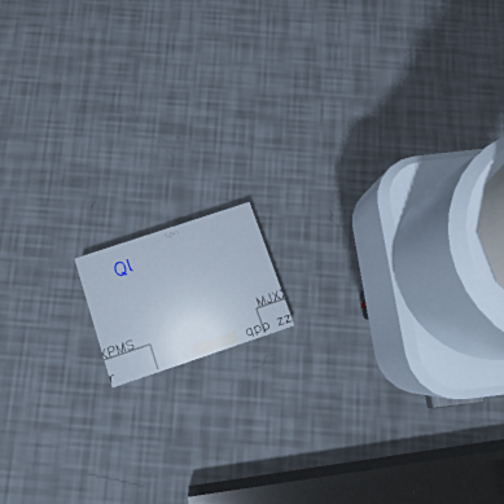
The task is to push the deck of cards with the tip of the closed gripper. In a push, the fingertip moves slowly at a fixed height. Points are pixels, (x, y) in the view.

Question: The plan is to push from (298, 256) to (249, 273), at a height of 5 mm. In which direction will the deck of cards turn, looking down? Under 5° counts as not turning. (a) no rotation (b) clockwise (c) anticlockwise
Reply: a
